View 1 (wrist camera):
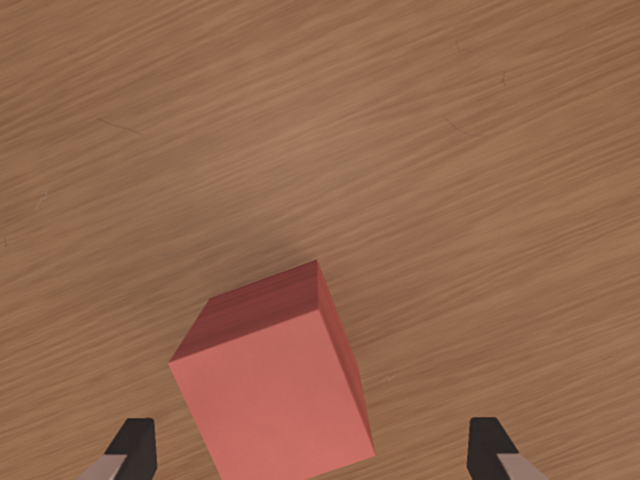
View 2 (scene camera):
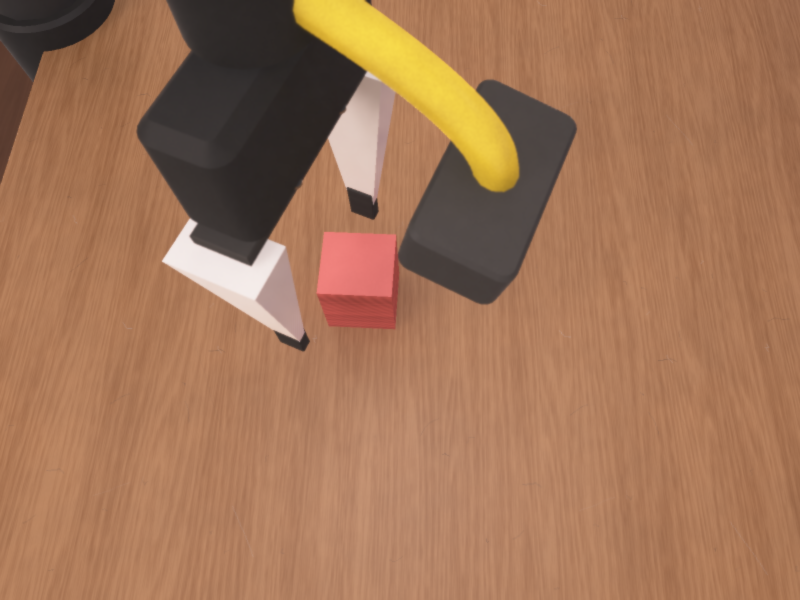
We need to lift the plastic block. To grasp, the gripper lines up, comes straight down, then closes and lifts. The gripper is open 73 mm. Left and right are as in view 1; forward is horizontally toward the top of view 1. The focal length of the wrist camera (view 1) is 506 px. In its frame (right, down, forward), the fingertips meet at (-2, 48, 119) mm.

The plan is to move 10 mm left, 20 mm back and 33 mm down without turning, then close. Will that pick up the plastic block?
No.

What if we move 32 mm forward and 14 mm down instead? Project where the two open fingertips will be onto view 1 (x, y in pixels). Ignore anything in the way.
(165, 295) and (458, 295)

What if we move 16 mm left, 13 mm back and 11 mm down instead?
(112, 462) and (393, 461)

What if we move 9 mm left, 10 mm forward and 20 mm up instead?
(74, 458) and (453, 457)

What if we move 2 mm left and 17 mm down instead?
(166, 405) and (439, 405)

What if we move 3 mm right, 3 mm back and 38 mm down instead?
(203, 377) and (438, 377)
